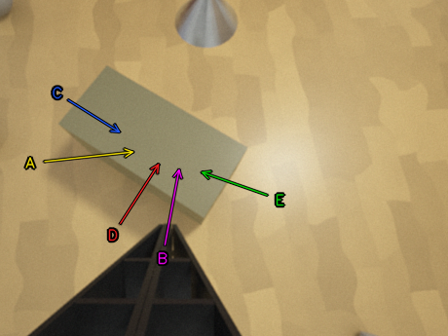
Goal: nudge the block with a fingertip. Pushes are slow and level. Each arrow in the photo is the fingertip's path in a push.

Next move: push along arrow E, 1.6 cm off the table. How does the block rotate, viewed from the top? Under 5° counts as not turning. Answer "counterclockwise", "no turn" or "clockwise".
no turn
